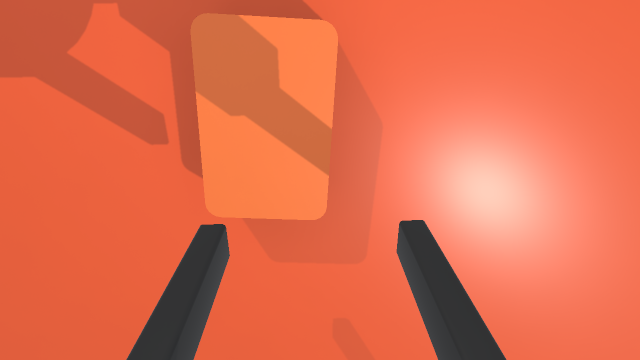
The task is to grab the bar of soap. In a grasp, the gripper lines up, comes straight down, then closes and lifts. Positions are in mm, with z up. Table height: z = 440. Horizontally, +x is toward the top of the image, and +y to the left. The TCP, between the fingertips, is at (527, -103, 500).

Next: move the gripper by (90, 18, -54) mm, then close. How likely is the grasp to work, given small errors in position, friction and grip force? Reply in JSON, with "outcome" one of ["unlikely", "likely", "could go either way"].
{"outcome": "unlikely"}

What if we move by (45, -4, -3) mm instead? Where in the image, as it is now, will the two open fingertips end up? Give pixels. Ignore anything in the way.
(229, 129) and (417, 127)

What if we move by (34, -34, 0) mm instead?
(312, 160) and (495, 157)

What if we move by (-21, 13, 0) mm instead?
(202, 282) and (362, 278)

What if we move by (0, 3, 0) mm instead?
(221, 240) and (390, 236)

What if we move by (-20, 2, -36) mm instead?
(242, 234) and (373, 232)

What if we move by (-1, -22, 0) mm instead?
(282, 242) and (449, 238)
